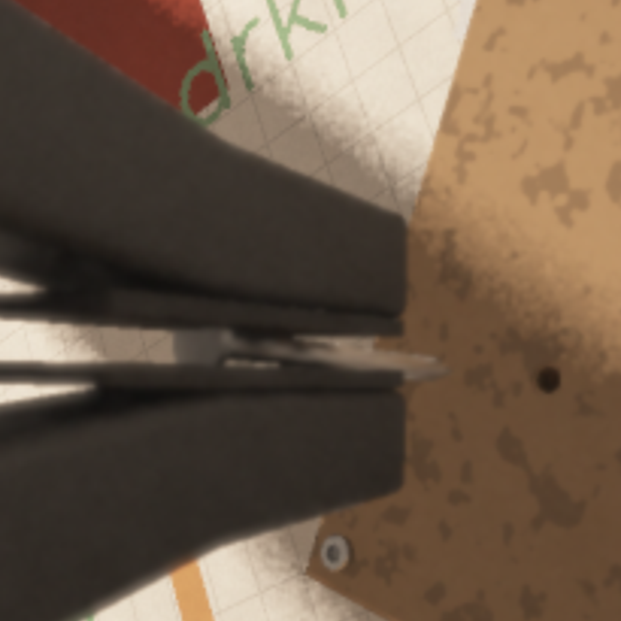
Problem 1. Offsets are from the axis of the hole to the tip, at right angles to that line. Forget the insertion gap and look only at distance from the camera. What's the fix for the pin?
Move it toward the camera.
